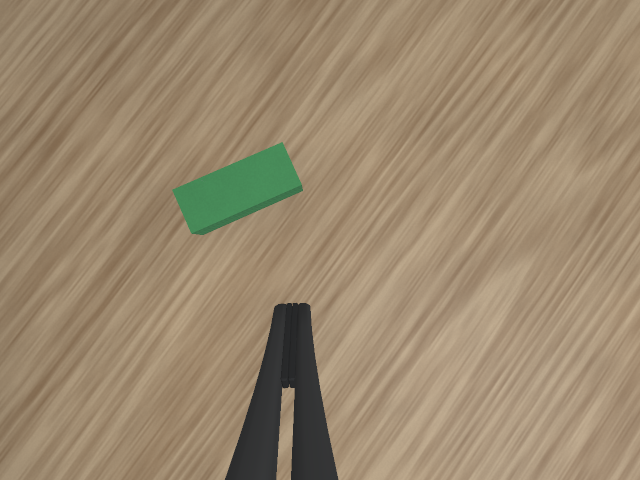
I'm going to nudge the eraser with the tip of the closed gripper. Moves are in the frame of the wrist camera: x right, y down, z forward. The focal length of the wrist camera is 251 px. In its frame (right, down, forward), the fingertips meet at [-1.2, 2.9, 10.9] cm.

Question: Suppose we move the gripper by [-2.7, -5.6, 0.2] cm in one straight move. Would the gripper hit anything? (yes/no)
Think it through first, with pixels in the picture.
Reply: Path of the gripper's tip: [292, 307] to [231, 180]
Height above the table: 0.6 cm to 0.6 cm
After 4.3 cm, a finger hits the eraser at [232, 215].
Answer: yes

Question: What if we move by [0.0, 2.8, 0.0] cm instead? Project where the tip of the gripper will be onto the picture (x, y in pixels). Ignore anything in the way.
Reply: [292, 372]

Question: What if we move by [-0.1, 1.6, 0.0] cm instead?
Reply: [290, 343]

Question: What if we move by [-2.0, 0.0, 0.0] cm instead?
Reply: [247, 307]
